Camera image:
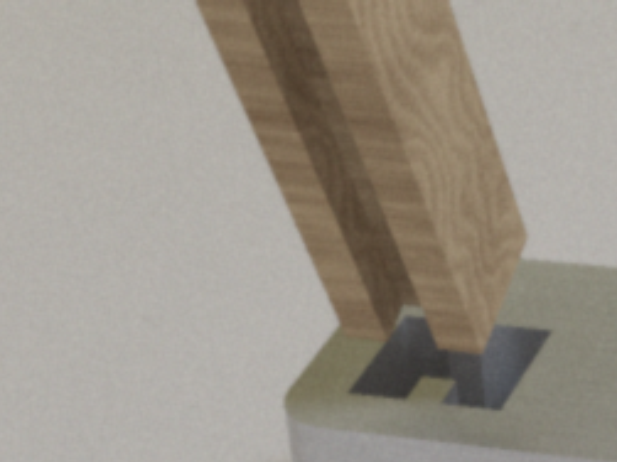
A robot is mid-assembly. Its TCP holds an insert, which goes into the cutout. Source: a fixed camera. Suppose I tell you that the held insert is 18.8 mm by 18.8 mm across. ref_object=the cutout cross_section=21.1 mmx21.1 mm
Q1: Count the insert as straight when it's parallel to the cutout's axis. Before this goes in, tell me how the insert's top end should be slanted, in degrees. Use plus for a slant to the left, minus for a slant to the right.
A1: -10°
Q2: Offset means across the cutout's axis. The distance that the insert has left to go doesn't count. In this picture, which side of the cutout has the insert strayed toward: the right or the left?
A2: It has strayed toward the left.
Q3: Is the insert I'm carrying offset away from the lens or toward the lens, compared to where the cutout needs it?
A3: It's offset toward the lens.
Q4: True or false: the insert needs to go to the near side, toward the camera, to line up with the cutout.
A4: False
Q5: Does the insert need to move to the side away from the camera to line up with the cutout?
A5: Yes
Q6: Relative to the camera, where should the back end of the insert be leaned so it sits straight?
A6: Away from the camera
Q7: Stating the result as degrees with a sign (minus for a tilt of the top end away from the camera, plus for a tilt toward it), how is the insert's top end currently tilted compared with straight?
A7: +22°
